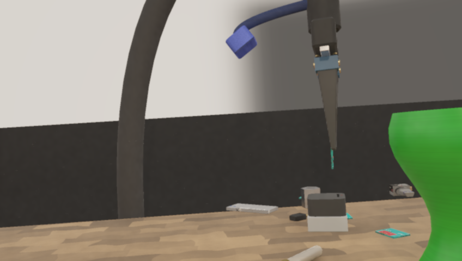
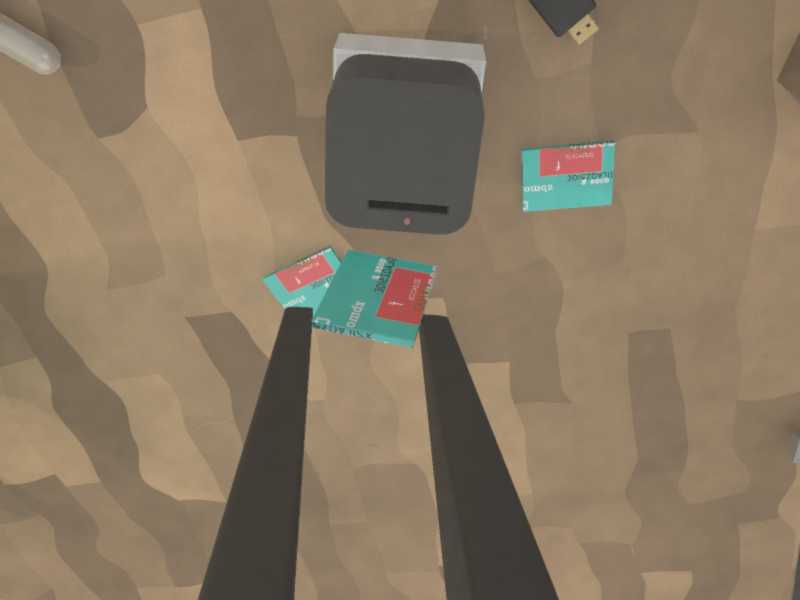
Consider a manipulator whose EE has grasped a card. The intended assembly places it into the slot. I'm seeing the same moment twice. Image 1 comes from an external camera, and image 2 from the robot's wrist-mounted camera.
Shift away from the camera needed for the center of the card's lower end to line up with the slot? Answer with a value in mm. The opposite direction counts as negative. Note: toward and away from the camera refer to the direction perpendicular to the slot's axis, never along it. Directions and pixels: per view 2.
+4.6
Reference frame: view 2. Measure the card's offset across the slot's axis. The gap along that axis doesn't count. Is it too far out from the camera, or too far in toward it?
Too far in toward the camera, 4.6 mm.
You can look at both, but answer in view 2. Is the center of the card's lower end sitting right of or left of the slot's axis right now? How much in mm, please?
Left, 3.4 mm
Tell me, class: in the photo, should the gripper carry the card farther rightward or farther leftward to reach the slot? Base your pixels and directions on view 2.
It should carry it farther rightward.
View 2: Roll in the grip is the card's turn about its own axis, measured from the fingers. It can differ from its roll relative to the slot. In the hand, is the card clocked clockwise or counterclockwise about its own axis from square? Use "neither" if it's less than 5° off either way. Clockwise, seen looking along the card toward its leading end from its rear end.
neither
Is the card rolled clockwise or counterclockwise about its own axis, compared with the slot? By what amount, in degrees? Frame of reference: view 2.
Clockwise, 1°
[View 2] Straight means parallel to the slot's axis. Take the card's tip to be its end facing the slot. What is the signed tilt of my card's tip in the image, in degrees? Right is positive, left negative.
10°
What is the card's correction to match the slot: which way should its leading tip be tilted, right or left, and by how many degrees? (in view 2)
Left, 10 degrees
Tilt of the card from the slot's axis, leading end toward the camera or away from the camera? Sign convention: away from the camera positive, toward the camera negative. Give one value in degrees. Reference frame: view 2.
-1
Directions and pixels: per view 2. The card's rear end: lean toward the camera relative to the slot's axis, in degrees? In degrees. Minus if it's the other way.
-1
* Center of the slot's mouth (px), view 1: [337, 195]
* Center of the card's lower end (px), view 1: [332, 166]
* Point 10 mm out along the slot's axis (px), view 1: [337, 187]
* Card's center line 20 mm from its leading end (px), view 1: [331, 151]
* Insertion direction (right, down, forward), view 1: [0.06, 1.00, 0.00]
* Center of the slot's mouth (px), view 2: [408, 207]
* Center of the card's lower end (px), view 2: [392, 260]
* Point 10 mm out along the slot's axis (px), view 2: [407, 223]
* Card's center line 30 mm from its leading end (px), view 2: [363, 329]
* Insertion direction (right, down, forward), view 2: [0.04, -0.57, 0.82]
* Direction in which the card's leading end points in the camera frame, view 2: [0.21, -0.57, 0.80]
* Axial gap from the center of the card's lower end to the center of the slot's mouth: 38.8 mm
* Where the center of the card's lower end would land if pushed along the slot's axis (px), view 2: [398, 193]
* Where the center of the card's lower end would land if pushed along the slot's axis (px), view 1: [334, 195]
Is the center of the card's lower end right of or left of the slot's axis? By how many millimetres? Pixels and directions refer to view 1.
Left, 4.6 mm
